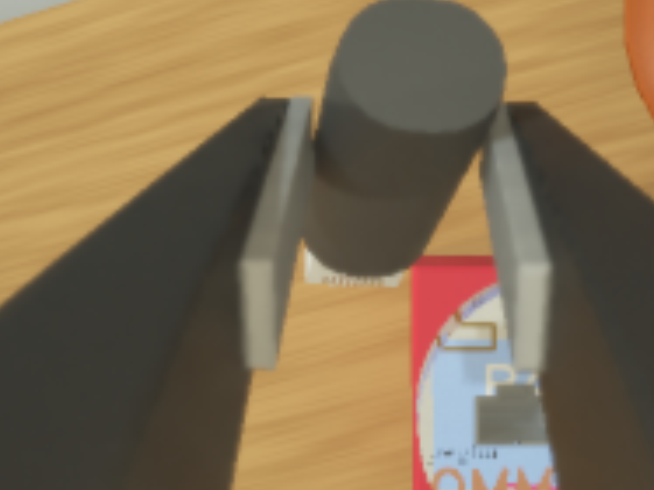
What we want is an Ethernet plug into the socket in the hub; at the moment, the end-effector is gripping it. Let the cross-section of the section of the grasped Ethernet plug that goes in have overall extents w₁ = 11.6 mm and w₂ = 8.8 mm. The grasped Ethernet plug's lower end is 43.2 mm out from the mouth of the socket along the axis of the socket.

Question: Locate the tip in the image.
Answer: (351, 260)
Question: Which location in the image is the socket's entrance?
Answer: (514, 421)
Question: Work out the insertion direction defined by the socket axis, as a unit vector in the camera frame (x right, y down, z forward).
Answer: [-0.08, 0.05, 1.00]
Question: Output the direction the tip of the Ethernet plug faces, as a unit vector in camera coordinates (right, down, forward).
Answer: [-0.21, 0.39, 0.90]
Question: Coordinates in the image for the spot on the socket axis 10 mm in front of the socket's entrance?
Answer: (520, 432)
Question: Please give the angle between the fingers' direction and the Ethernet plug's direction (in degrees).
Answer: 42°
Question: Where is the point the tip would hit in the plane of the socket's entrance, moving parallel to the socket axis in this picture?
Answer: (362, 247)
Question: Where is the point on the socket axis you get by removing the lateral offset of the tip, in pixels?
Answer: (545, 480)
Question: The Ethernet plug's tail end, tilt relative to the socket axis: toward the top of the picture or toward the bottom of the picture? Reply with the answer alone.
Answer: up
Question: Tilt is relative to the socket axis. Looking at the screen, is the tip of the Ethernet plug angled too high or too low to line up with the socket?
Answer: Too low
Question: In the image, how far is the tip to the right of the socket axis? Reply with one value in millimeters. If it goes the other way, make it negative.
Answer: -24.8
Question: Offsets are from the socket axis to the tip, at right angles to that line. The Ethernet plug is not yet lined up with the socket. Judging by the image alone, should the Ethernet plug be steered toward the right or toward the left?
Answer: Toward the right
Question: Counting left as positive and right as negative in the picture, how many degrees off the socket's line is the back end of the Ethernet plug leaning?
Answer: -8°
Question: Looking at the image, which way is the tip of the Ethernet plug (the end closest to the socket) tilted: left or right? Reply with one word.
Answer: left
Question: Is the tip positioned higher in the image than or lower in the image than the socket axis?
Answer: higher
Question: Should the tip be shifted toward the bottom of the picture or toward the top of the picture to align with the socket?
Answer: down
